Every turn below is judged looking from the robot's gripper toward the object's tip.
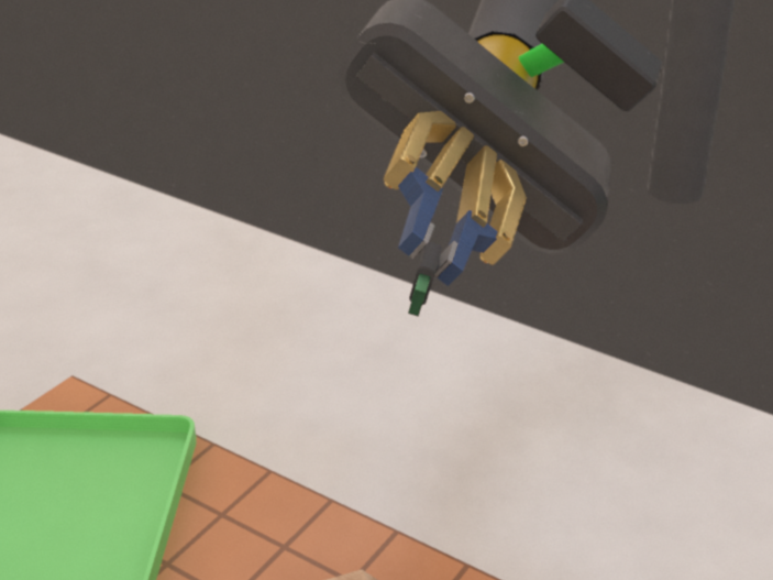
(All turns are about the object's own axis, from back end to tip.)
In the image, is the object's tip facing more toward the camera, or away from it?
toward

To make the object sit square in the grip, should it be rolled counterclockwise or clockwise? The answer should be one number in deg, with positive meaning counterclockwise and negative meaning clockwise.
23
